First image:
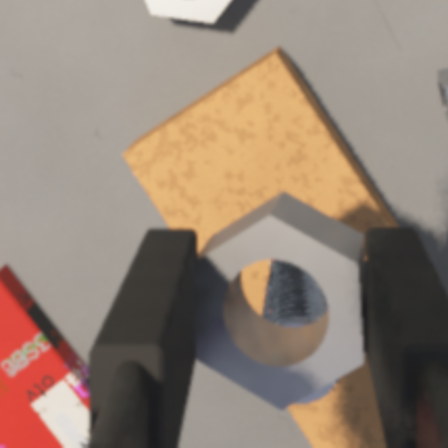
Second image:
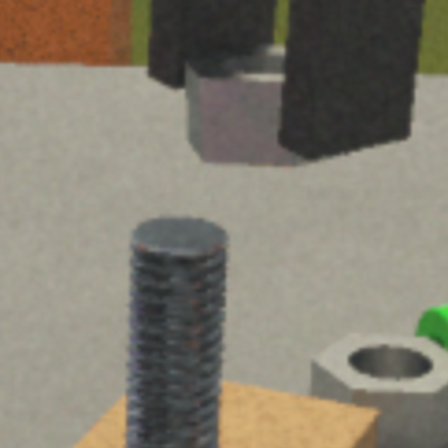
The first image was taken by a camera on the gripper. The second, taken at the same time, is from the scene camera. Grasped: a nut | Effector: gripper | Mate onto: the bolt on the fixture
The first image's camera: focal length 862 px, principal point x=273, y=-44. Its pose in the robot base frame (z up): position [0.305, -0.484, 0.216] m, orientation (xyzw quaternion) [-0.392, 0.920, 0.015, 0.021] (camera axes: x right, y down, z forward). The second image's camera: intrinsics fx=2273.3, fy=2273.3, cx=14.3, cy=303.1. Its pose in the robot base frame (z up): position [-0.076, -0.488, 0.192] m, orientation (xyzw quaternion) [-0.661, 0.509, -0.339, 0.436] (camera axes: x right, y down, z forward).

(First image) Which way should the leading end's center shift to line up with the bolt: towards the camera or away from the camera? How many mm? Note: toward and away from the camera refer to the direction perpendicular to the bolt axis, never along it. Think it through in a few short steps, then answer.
The first image: leading end at x=289, y=278, bolt at x=299, y=363
The second image: leading end at x=274, y=147, bolt at x=179, y=232
Let g be the gap along the axis, d the offset away from the first image's camera, and s the offset to the right in the first image
s ≈ -2.6 mm
In the first image it looks -12.6 mm out along the axis: 0.44 g + 0.9 d + 0.02 s = -12.6
In the second image it looks 14.2 mm out along the axis: 0.93 g - 0.19 d - 0.3 s = 14.2
Solving: g = 10.5 mm, d = -19.1 mm
Answer: 19.1 mm away
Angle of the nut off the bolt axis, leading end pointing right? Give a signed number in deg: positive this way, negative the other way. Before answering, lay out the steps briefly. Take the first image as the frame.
Leading end at x=289, y=278
10 mm back along its center line: x=279, y=303
If it were straight, that would be at x=287, y=303
The difference has a component of 7.6 px left
At about 6.46 px/mm, that's 7.6 / 6.46 = 1.2 mm
Its back end leans asin(1.2 / 10) = 7° that way, so its leading end points right
Answer: 7
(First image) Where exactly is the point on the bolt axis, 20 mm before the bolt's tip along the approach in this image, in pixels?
x=296, y=425
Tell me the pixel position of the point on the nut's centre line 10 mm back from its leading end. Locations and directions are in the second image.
x=272, y=85
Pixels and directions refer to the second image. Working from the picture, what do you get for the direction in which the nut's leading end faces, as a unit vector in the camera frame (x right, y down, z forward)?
[0.06, 0.95, 0.29]
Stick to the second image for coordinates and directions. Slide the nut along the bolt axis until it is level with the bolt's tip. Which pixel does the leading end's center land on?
x=270, y=208
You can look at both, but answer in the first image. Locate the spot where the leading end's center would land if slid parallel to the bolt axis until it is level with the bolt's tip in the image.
x=291, y=256
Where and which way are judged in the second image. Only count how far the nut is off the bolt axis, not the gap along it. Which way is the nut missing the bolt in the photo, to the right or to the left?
It's missing it to the right.
